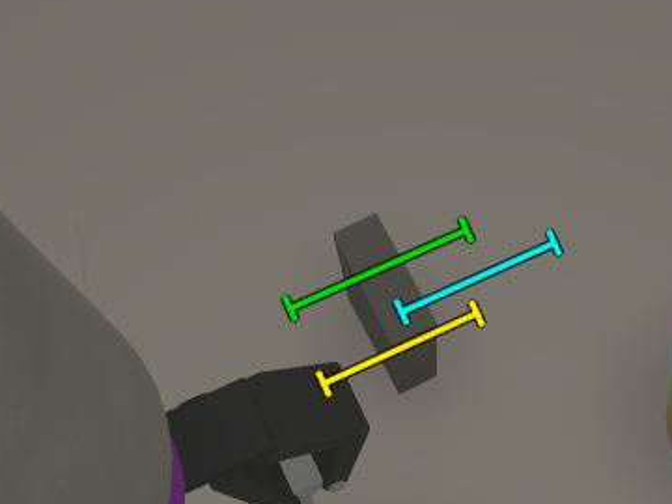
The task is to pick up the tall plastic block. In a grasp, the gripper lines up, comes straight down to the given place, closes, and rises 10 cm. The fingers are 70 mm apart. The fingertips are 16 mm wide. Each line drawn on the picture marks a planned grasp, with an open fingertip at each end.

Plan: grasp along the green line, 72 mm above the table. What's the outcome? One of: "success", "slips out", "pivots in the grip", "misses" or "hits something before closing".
misses
